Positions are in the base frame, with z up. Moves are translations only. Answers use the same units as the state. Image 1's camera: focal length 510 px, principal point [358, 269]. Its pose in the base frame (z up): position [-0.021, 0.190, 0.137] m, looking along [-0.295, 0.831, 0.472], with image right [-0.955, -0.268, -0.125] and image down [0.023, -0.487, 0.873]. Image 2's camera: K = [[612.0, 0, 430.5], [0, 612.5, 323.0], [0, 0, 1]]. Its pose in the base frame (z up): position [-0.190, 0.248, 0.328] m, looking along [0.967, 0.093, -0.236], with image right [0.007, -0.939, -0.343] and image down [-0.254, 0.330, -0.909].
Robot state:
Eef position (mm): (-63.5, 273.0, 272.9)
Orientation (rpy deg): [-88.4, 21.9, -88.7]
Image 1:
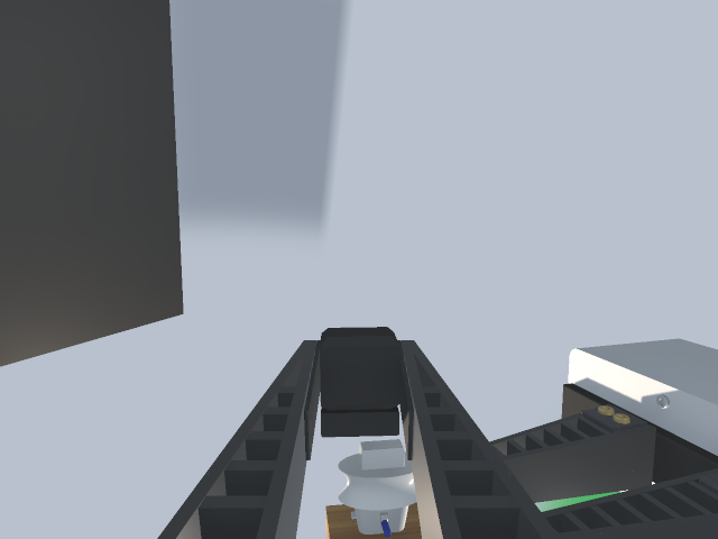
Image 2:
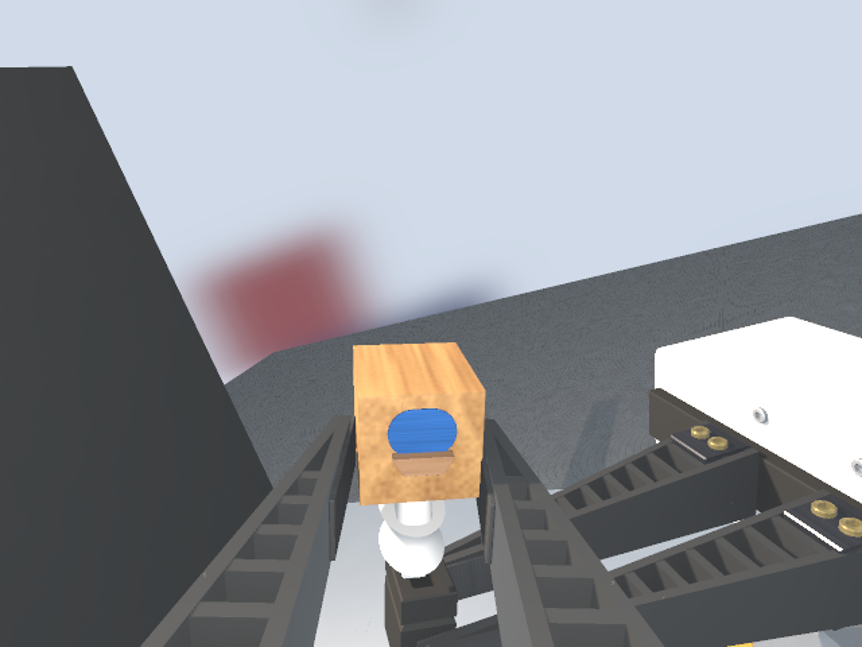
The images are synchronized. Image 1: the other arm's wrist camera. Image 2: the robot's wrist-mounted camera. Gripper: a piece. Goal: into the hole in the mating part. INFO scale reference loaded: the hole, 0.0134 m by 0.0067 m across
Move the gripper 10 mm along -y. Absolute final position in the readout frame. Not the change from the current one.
(-63.5, 263.0, 272.9)
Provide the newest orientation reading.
[-88.4, 21.9, -88.7]
